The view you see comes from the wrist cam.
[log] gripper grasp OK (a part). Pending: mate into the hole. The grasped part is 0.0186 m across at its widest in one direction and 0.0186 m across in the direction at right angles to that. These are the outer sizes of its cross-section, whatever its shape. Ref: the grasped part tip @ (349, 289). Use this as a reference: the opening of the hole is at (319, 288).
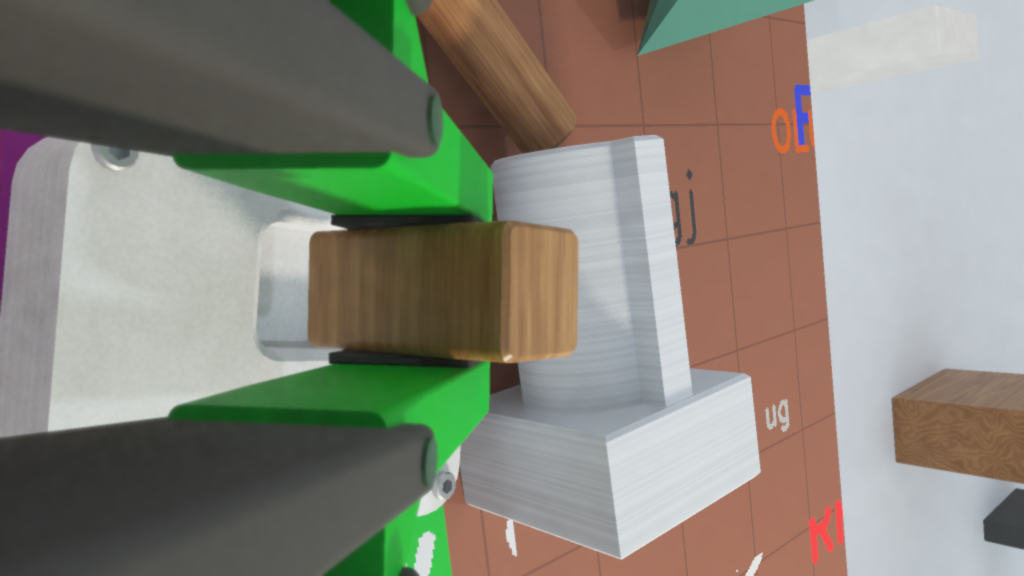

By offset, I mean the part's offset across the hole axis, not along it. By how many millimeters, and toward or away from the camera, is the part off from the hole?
1.7 mm toward the camera.
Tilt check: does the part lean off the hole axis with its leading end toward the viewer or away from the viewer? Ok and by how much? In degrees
Toward, 2°
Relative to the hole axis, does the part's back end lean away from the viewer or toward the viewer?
Away
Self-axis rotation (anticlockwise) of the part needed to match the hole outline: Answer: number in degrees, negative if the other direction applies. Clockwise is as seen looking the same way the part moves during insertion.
-3
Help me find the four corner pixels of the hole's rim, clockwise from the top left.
(270, 218), (370, 234), (363, 350), (261, 349)
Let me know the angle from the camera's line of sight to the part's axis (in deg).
42°
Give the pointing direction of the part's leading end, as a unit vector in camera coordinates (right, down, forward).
[-0.81, -0.01, 0.58]
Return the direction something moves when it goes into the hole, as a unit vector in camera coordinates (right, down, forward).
[-0.79, -0.01, 0.62]
